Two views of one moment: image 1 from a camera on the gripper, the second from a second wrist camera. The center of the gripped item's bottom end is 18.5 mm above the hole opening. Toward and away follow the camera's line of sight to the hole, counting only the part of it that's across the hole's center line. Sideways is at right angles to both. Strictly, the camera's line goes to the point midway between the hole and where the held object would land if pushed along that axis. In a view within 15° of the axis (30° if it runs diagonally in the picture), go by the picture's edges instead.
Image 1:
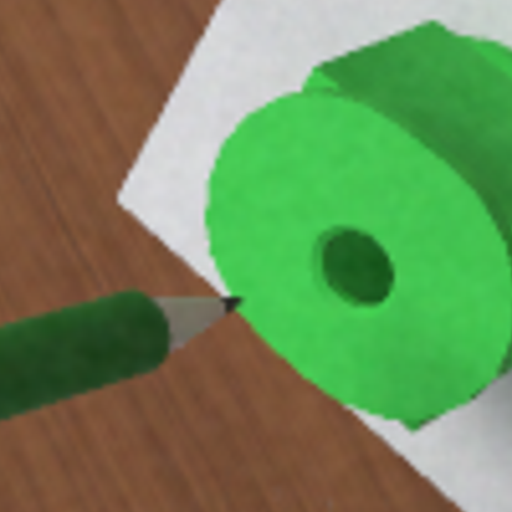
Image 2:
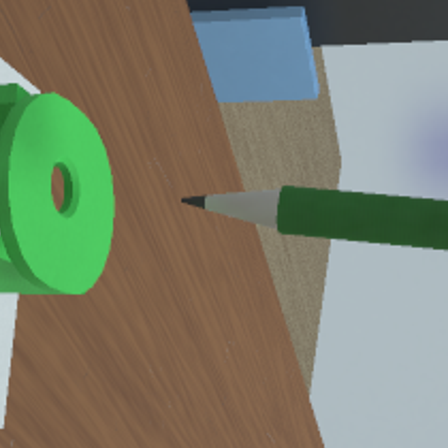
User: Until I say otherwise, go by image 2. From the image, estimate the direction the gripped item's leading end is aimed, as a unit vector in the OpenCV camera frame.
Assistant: [-0.99, -0.10, 0.13]
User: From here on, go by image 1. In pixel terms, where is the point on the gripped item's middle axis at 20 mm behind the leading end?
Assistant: [105, 340]
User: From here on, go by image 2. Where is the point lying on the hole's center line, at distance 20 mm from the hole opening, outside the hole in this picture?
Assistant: [188, 185]
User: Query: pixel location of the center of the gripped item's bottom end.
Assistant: [182, 200]
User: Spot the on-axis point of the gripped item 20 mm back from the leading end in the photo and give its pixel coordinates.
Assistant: [309, 212]
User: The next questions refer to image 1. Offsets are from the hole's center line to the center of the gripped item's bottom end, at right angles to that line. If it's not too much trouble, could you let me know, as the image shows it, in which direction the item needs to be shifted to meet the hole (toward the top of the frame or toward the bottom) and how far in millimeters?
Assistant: Toward the bottom of the frame, 2.5 mm
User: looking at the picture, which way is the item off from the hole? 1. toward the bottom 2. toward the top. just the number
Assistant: 2
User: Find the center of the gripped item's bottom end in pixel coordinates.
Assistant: [240, 300]
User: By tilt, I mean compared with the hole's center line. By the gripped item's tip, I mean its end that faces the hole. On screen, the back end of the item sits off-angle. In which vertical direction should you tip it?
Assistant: Down
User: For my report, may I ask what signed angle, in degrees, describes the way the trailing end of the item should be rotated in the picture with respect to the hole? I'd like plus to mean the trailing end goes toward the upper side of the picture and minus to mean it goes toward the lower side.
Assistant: -6°
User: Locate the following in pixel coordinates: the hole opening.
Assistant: [352, 271]
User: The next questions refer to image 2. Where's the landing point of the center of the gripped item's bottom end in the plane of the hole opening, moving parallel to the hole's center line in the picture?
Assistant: [70, 201]
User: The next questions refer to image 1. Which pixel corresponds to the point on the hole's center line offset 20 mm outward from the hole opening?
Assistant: [238, 332]
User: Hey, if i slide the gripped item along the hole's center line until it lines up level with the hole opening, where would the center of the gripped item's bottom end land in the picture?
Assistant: [345, 246]
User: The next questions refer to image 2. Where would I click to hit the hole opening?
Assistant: [65, 187]
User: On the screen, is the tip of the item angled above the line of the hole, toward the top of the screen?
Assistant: Yes
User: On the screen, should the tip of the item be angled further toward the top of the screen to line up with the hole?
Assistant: No
